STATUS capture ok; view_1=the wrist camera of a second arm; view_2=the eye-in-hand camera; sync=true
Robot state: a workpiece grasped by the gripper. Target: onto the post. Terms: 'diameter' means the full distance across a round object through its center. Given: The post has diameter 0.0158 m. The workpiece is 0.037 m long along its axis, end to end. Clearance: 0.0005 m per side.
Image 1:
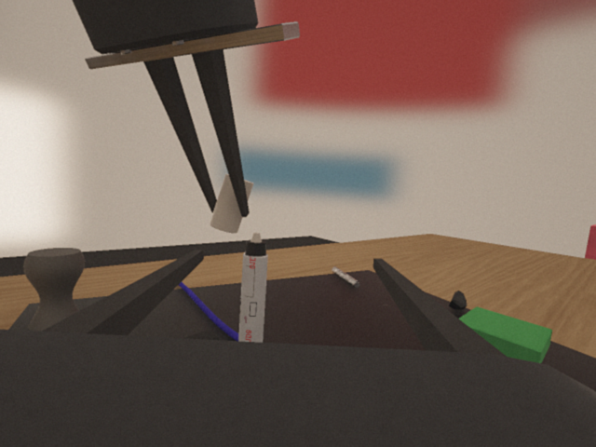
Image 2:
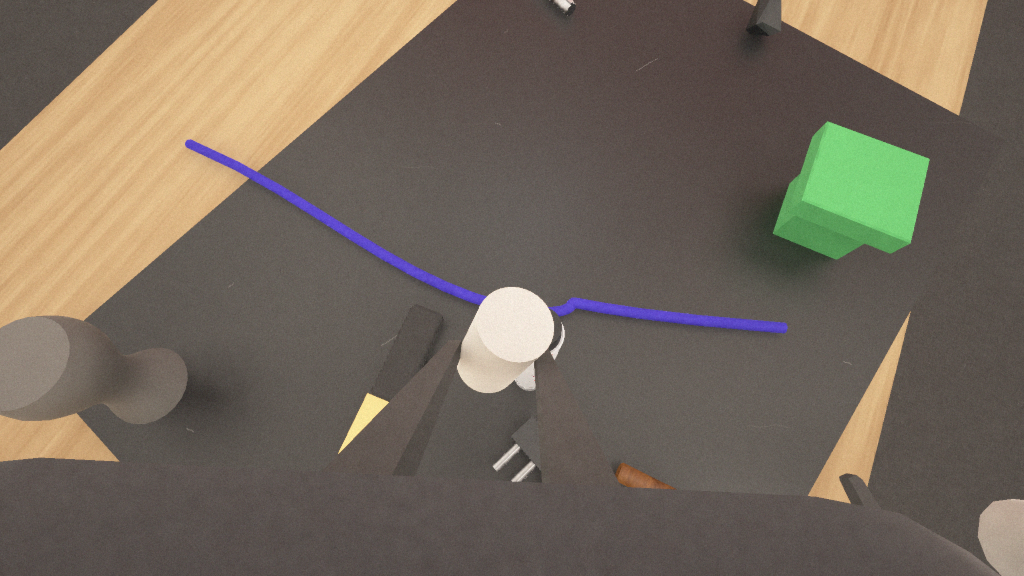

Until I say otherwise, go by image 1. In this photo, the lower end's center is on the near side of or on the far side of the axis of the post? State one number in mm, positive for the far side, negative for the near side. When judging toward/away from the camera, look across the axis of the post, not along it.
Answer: -2.5
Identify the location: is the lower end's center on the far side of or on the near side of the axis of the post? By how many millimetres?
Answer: near side, 2.5 mm
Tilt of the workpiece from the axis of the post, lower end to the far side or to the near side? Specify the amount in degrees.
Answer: far side, 3°
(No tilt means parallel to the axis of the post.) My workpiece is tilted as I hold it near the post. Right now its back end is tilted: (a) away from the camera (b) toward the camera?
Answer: b
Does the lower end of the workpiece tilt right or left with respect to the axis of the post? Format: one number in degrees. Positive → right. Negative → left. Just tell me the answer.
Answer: -15
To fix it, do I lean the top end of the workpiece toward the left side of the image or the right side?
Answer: Left side
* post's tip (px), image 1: (256, 232)
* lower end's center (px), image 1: (223, 228)
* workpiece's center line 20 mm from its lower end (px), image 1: (232, 201)
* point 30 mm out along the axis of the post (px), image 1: (259, 191)
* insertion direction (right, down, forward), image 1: [-0.07, 0.99, 0.11]
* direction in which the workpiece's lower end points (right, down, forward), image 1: [-0.33, 0.94, 0.11]
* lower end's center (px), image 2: (487, 362)
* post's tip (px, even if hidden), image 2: (543, 321)
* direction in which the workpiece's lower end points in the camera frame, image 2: [-0.25, 0.40, 0.88]
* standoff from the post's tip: 2.7 mm
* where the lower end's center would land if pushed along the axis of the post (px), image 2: (487, 363)
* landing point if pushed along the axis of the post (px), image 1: (223, 232)
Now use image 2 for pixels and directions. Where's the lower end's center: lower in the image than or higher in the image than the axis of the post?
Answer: lower
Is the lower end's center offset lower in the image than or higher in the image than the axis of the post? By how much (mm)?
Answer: lower, 14.5 mm
